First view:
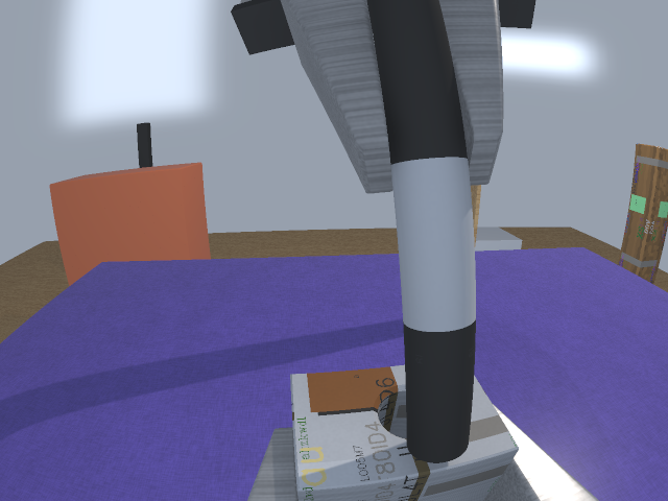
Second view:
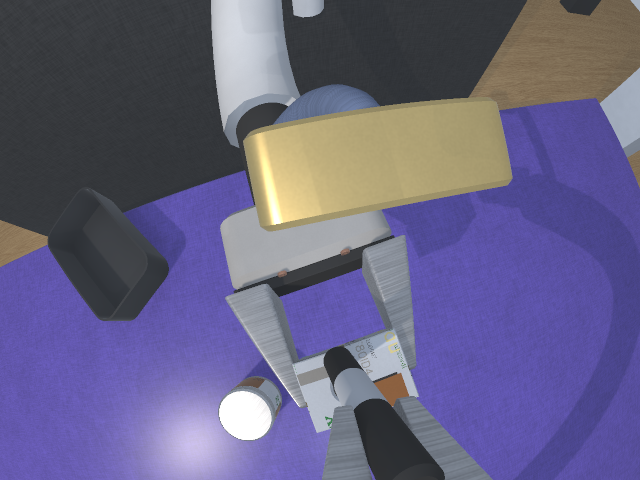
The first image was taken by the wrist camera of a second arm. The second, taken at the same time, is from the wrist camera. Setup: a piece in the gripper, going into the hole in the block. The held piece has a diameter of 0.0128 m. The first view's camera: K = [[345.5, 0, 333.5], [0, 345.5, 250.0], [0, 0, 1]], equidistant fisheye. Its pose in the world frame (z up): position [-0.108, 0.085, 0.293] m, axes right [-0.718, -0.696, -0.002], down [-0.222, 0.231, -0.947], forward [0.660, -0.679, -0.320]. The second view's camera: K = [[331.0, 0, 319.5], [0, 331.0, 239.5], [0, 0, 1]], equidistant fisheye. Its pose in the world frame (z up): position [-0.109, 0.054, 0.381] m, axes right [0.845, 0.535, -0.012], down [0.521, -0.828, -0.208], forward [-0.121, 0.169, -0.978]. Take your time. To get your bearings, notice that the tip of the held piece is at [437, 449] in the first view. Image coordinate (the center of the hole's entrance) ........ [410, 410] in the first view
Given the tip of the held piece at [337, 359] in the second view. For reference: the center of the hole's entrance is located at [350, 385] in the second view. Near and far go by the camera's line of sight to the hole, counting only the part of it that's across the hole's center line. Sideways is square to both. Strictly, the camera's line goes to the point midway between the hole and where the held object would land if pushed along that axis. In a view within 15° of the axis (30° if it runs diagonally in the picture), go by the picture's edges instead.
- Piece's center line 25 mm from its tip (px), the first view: [439, 342]
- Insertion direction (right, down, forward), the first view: [-0.02, 0.92, 0.40]
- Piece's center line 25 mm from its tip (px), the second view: [349, 379]
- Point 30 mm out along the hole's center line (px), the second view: [353, 397]
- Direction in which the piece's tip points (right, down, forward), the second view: [-0.13, 0.04, 0.99]
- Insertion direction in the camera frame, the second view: [0.05, 0.28, 0.96]
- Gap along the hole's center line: 2.3 mm
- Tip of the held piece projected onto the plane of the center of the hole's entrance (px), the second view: [337, 358]
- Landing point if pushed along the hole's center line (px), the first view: [434, 454]
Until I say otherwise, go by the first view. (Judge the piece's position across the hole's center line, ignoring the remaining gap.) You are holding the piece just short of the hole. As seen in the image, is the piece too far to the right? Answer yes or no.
Yes
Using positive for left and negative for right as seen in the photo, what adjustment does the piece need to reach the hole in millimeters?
+8.3 mm
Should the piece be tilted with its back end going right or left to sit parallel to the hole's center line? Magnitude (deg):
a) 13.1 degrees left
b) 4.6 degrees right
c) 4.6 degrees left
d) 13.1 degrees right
d
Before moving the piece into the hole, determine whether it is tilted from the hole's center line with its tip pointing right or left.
Right
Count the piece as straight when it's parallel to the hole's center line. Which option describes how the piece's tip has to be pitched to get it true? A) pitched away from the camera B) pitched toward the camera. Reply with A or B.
A
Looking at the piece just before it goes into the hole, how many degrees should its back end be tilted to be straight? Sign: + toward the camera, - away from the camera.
+11.6°
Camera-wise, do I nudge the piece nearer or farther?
farther
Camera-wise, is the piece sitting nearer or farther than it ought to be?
nearer
